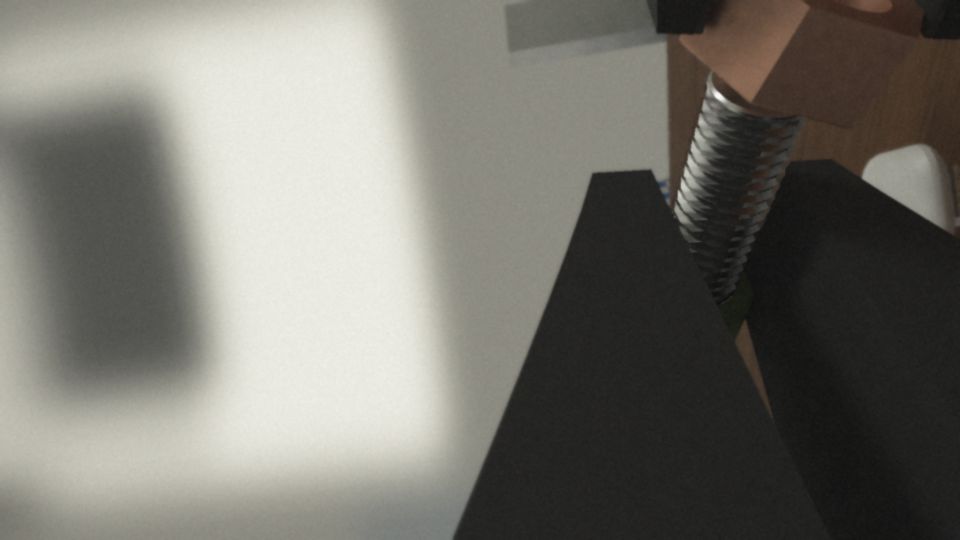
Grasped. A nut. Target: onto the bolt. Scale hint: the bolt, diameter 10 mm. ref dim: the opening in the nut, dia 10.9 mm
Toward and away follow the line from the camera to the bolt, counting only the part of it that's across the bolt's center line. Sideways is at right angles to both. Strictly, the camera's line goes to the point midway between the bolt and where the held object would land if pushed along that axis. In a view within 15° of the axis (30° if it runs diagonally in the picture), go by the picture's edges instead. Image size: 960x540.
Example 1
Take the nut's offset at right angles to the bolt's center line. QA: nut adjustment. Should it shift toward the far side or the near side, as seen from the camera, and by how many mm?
Far side, 1.3 mm
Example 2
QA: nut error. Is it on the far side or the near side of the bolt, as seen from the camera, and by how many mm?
Near side, 1.3 mm
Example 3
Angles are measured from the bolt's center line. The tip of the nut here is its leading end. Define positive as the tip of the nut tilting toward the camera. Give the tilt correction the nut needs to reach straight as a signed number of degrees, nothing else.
-9
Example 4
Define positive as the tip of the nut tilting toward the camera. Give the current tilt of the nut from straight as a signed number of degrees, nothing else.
9
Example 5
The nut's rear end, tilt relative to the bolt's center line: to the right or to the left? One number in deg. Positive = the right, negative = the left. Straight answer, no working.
12
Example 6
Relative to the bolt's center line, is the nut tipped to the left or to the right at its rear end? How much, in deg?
12° right
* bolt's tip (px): (761, 84)
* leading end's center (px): (772, 68)
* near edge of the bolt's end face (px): (751, 112)
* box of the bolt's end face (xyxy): [708, 56, 814, 115]
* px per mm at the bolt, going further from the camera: 5.8
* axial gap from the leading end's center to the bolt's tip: 2.6 mm
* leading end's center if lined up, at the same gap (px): (769, 59)
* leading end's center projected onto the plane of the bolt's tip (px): (763, 93)
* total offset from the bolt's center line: 1.4 mm
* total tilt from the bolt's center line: 15°
